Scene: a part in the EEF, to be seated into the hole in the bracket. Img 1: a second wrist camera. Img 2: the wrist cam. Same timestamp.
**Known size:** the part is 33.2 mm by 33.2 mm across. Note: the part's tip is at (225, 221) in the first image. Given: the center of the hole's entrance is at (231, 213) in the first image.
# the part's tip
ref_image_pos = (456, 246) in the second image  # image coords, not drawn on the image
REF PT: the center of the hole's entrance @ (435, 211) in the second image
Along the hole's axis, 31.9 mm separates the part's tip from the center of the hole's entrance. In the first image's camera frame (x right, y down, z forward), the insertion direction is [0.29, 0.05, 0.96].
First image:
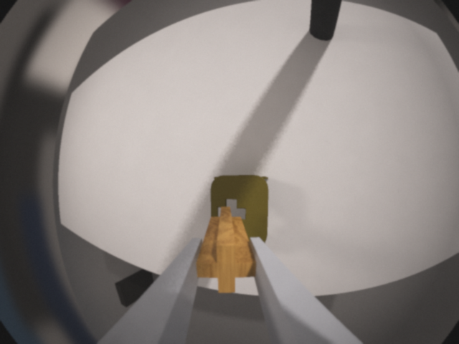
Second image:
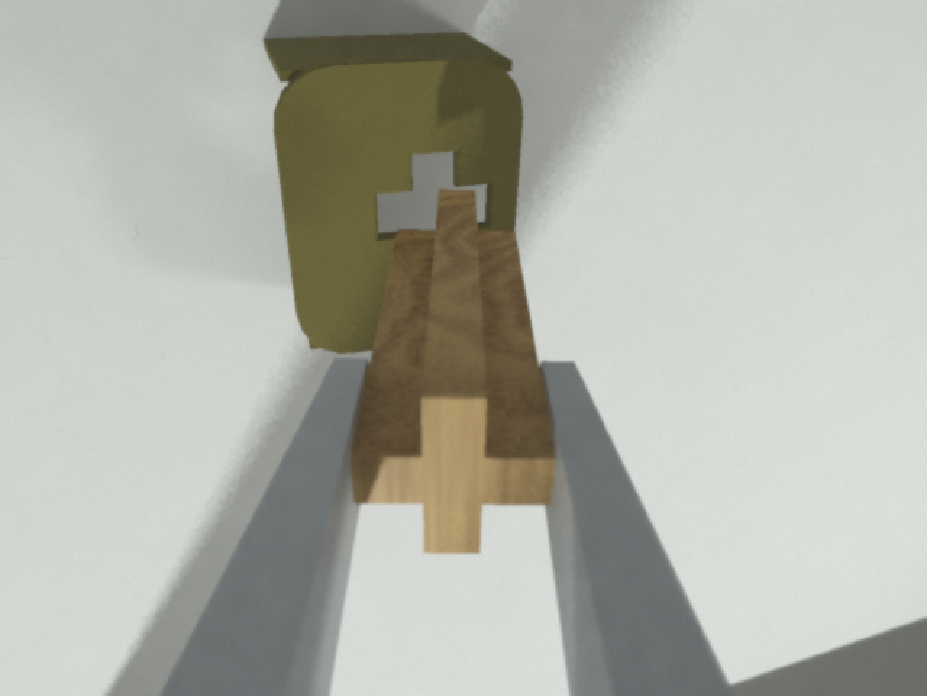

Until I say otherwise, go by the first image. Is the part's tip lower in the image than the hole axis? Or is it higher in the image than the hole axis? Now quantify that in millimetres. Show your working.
Tip at (225, 221), hole at (231, 213)
Gap along the axis ≈ 31.9 mm
Pushed straight in, it lands at (233, 215)
Its miss has a component of 1.9 px toward the bottom of the picture
Scale that way ≈ 0.75 px/mm
Offset = 1.9 / 0.75 = 2.5 mm
Answer: 2.5 mm lower

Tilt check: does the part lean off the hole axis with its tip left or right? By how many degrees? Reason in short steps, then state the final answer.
Tip at (225, 221)
50 mm back along its center line: (225, 237)
If it were straight, that would be at (207, 233)
The difference has a component of 17.5 px right
At about 1.12 px/mm, that's 17.5 / 1.12 = 15.6 mm
Its tail end leans asin(15.6 / 50) = 18° that way, so its tip points left
Answer: 18° left

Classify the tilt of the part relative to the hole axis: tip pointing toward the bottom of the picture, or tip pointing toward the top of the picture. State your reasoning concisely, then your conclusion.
Tip at (225, 221)
50 mm back along its center line: (225, 237)
If it were straight, that would be at (207, 233)
The difference has a component of 3.2 px toward the bottom of the picture
At about 1.11 px/mm, that's 3.2 / 1.11 = 2.9 mm
Its tail end leans asin(2.9 / 50) = 3° that way, so its tip points toward the top of the picture
Answer: Up

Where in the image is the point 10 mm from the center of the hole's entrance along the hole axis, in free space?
(228, 215)

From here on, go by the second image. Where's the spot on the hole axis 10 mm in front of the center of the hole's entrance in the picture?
(444, 223)

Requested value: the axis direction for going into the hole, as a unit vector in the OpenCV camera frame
[-0.32, -0.55, 0.77]

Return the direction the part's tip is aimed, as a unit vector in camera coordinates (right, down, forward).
[-0.01, -0.52, 0.85]

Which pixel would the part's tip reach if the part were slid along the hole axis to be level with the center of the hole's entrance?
(425, 204)

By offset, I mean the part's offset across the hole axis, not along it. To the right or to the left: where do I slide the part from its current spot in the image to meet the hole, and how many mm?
To the right, 3.1 mm

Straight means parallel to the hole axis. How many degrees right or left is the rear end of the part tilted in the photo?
18° left.

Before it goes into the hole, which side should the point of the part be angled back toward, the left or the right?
It should be angled back toward the left.
